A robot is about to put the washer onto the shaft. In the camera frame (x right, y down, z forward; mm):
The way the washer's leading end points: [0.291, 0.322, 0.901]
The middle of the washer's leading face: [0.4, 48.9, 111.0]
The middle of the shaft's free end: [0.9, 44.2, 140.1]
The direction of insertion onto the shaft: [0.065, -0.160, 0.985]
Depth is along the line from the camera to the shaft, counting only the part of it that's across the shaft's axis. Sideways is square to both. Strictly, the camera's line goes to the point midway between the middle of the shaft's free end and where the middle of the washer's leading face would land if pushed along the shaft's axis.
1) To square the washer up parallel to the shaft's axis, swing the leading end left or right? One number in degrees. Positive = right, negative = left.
-16

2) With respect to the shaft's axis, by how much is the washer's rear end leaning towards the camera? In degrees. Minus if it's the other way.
+27

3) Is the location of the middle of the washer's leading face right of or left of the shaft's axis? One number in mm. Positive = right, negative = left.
+1
